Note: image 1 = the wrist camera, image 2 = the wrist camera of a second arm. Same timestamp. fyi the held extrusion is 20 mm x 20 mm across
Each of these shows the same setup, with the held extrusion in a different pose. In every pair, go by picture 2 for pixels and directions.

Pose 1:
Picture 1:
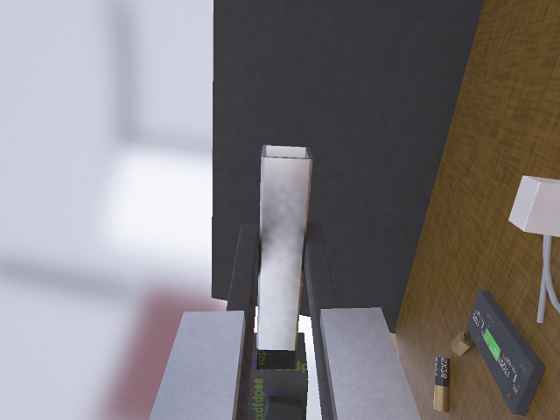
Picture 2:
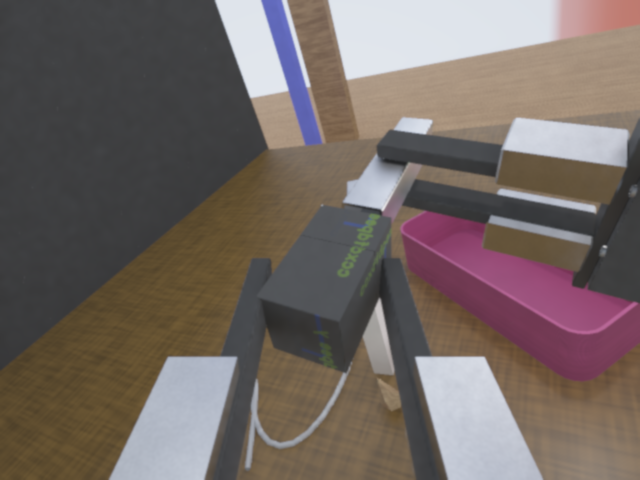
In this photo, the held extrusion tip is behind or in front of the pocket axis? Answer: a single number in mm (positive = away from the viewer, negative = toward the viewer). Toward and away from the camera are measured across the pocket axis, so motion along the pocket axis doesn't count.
0.8
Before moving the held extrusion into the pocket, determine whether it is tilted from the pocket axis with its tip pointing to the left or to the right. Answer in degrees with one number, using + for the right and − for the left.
-1
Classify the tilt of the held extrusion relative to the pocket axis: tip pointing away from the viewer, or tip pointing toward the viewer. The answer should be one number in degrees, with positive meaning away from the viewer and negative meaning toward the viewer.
-2
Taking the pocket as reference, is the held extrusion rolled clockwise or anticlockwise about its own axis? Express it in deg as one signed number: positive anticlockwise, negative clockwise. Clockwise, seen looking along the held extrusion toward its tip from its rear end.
0
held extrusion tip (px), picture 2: (362, 223)
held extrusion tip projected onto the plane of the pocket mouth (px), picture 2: (353, 237)
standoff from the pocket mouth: 11.0 mm

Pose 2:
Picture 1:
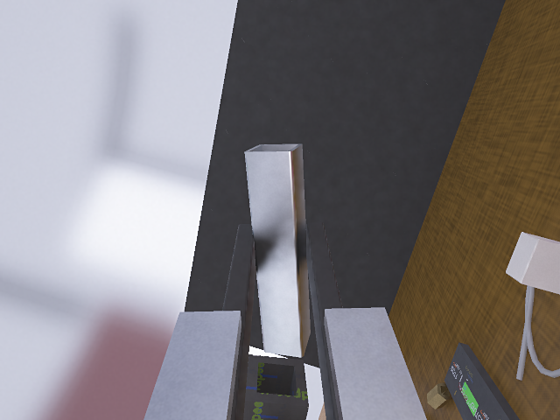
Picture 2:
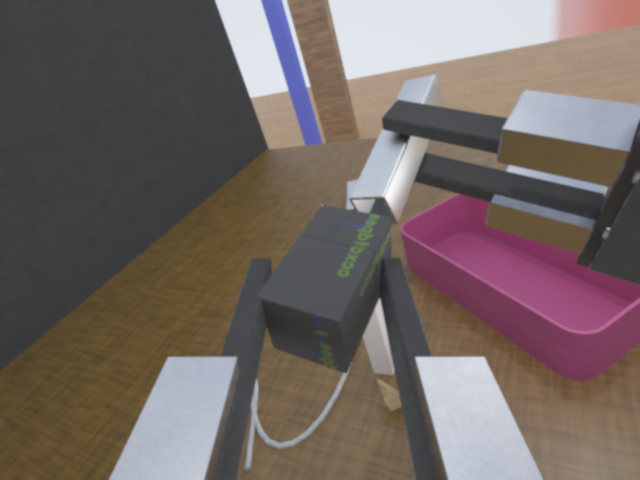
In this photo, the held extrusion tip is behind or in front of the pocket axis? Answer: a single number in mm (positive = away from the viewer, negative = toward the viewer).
2.3
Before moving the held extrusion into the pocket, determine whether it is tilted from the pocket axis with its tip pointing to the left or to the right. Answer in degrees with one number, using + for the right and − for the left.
5
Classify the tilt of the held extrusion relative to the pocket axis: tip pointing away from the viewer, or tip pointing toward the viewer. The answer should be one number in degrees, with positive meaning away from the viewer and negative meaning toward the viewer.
11
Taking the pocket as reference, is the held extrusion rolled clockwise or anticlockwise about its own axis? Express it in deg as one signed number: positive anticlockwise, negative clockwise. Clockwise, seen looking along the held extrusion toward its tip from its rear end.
-17
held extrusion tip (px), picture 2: (373, 211)
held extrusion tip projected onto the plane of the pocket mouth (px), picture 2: (356, 241)
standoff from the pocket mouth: 23.6 mm

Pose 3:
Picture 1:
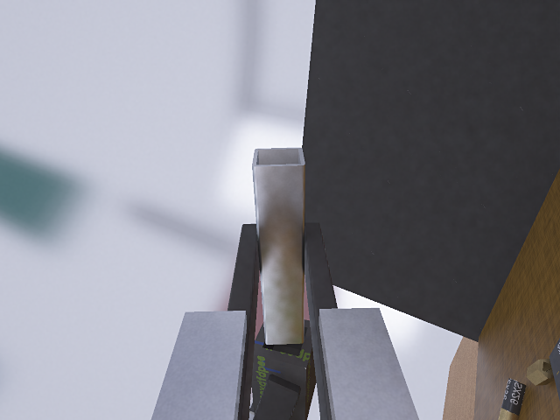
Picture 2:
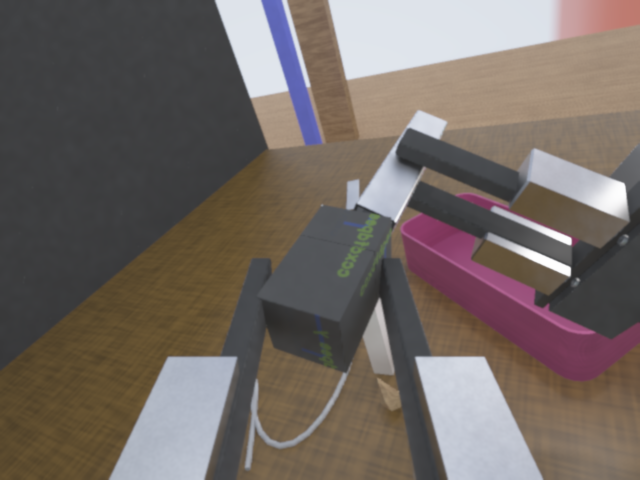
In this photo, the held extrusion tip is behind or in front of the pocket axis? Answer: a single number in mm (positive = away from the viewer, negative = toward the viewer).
-1.0
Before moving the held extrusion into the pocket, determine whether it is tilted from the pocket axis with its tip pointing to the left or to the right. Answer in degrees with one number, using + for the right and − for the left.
-1
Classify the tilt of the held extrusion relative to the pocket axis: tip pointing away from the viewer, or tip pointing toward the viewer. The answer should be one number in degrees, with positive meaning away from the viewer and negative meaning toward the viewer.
1
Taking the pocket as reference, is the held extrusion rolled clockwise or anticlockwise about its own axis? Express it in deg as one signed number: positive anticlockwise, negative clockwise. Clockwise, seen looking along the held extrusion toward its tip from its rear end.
18
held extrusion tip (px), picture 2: (370, 227)
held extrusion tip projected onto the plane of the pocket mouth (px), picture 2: (363, 239)
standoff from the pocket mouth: 9.4 mm

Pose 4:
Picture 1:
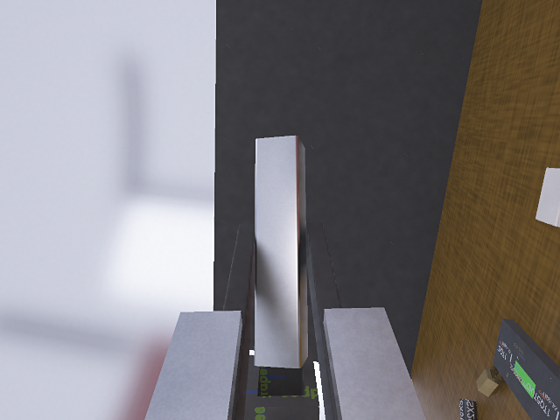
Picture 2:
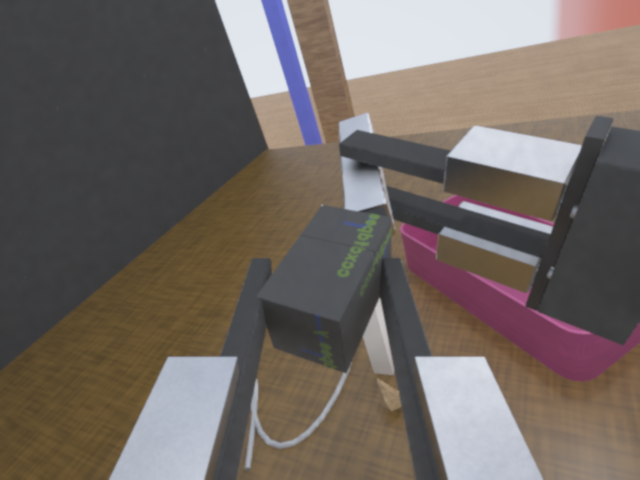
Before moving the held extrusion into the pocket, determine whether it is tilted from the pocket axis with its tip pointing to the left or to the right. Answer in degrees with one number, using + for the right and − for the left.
22
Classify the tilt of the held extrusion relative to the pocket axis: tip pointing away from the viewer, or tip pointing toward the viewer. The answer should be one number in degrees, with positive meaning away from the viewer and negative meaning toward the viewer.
-11
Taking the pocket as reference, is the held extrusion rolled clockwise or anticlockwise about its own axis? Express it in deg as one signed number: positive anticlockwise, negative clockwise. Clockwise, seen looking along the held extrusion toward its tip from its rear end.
-14
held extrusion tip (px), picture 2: (370, 225)
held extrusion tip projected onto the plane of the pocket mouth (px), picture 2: (362, 240)
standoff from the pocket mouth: 11.4 mm

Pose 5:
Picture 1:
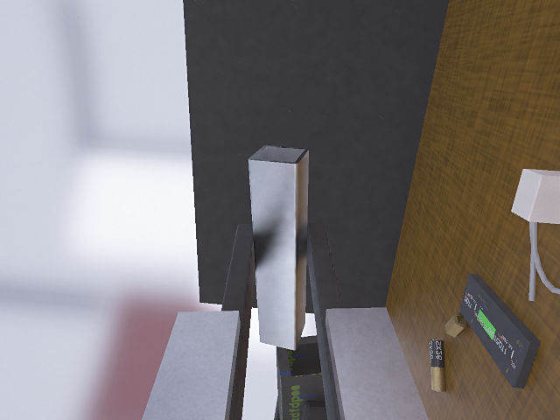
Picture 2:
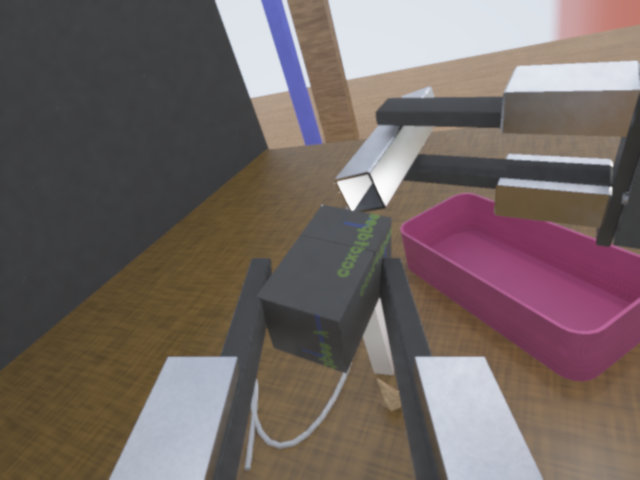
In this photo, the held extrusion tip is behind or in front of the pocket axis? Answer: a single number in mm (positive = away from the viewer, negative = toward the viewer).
-9.1
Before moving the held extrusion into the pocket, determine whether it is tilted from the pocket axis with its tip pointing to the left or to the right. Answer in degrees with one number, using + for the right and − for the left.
-2
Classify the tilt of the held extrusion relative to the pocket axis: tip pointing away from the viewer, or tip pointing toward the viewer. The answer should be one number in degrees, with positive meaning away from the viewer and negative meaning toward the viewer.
1
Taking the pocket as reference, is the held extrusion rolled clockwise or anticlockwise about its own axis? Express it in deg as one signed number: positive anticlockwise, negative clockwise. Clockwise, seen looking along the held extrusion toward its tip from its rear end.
-23
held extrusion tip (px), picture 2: (359, 193)
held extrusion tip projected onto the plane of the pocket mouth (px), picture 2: (346, 215)
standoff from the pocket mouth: 16.3 mm
